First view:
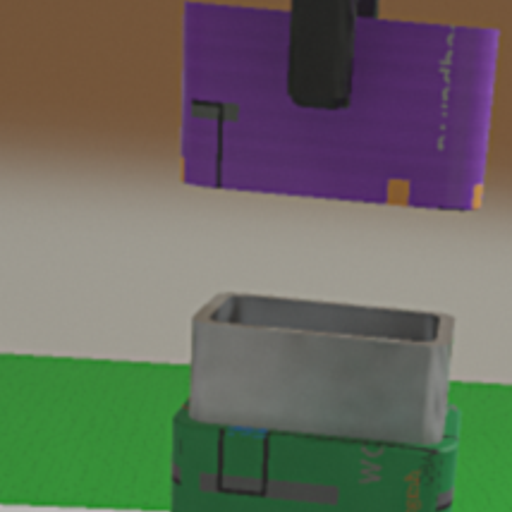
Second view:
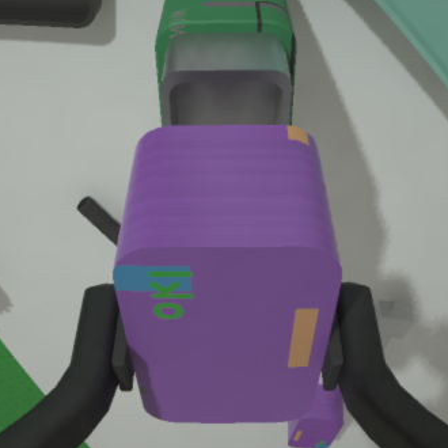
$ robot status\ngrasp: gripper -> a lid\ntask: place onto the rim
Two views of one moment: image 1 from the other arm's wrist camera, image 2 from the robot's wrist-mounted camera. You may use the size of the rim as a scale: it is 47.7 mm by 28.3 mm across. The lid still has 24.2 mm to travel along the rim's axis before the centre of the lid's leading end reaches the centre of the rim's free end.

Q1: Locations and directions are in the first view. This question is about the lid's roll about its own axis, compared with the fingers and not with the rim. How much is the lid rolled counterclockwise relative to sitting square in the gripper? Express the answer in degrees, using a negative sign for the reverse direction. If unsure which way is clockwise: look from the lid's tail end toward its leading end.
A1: 0.0
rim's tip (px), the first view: (328, 317)
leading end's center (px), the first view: (336, 187)
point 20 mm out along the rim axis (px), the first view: (335, 211)
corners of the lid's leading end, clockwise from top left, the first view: (171, 184), (213, 164), (481, 190), (480, 214)
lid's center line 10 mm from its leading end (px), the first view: (340, 131)
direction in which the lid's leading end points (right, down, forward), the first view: [-0.08, 0.94, 0.34]
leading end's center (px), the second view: (227, 232)
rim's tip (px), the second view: (226, 159)
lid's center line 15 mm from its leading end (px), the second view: (227, 289)
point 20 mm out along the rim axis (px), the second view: (227, 217)
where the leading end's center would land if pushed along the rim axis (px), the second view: (226, 159)
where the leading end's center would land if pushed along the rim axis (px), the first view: (328, 317)
